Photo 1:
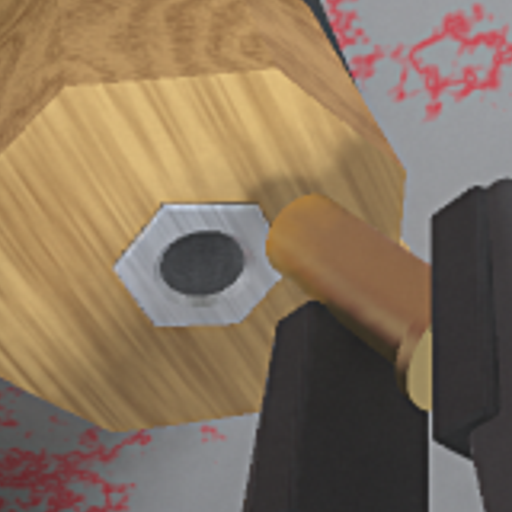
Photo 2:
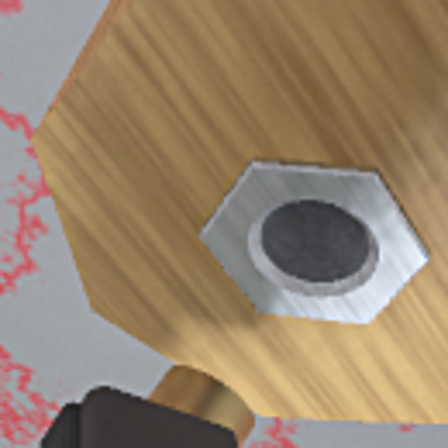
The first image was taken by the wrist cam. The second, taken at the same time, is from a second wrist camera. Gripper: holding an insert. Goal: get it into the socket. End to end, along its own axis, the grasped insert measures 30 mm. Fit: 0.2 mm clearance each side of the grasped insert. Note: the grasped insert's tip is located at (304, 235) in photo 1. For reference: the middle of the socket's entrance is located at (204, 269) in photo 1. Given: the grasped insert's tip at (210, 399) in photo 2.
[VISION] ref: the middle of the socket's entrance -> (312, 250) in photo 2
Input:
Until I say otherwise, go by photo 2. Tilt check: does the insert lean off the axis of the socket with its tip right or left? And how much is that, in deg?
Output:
17° right
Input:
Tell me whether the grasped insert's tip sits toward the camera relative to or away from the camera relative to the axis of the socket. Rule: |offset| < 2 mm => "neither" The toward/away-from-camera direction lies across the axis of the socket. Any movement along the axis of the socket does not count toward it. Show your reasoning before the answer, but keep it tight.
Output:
Photo 2: tip at (210, 399), socket at (312, 250)
Photo 1: tip at (304, 235), socket at (204, 269)
Let g be the gap along the axis, d the offset away from photo 2's camera, and s the offset to the right in photo 2
s ≈ -6.7 mm
In photo 2 it looks 19.1 mm out along the axis: 0.69 g + 0.72 d + 0.03 s = 19.1
In photo 1 it looks -1.1 mm out along the axis: 0.66 g - 0.66 d - 0.35 s = -1.1
Solving: g = 11.0 mm, d = 16.2 mm
Answer: away
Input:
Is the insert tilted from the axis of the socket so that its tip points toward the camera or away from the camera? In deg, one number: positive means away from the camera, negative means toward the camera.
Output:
-13
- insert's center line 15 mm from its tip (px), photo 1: (378, 289)
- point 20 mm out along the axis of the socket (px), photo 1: (233, 369)
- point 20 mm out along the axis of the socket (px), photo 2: (279, 389)
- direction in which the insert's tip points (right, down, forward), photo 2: [0.58, -0.64, 0.51]
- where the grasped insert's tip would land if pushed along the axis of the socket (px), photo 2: (231, 330)
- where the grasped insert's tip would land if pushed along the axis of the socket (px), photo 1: (283, 186)
